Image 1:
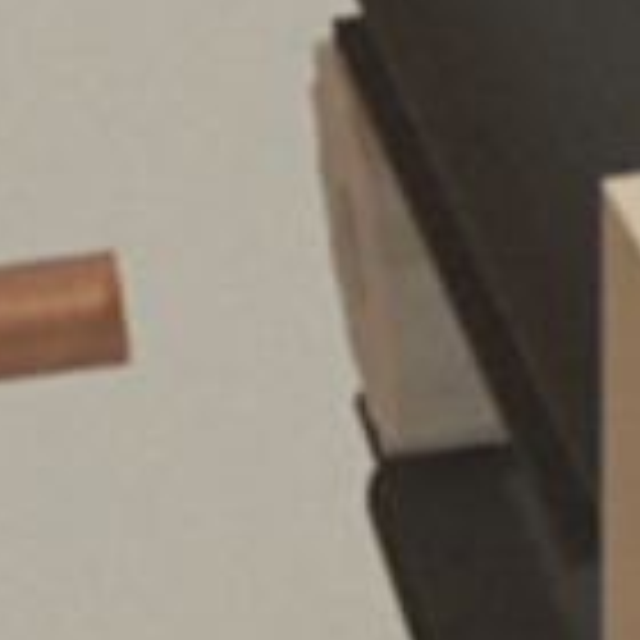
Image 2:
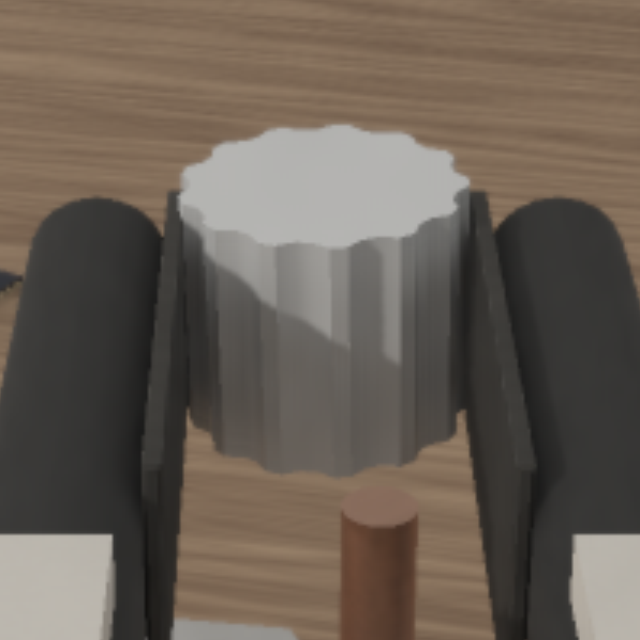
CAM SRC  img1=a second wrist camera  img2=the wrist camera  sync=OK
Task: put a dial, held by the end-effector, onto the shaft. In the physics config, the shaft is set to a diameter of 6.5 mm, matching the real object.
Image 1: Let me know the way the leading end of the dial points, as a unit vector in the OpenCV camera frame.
[-0.98, 0.16, 0.10]

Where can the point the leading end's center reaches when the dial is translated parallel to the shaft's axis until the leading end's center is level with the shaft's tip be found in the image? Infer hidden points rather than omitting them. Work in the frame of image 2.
(326, 531)

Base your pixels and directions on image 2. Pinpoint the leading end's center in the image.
(327, 404)

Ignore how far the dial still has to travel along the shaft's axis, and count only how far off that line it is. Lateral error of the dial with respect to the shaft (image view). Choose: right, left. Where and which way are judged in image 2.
Left

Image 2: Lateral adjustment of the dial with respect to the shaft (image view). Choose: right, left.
Right

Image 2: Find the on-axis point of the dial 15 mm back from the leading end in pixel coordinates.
(324, 238)

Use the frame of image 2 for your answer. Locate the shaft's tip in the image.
(379, 506)

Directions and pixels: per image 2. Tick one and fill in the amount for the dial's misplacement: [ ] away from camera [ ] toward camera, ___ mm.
Toward camera, 4.1 mm

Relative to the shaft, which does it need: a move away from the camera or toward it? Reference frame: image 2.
away

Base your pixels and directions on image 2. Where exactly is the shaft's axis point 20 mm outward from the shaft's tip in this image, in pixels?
(384, 295)

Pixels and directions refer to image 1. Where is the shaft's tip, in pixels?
(122, 306)

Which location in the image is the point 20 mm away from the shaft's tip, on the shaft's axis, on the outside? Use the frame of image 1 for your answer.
(486, 257)

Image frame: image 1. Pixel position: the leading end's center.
(352, 244)

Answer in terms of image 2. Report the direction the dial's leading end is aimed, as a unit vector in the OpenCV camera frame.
[0.03, 0.88, 0.47]

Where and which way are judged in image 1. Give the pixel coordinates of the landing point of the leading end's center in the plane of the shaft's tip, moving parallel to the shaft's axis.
(122, 276)

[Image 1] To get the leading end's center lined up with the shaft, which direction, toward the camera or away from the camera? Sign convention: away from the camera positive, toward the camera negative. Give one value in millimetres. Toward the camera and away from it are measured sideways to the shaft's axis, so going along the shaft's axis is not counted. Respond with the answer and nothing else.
5.9

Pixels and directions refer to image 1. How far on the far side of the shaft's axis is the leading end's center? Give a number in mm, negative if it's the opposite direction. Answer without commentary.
-5.9

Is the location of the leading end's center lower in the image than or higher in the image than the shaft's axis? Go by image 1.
higher

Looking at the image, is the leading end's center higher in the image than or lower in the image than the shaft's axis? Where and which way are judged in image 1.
higher
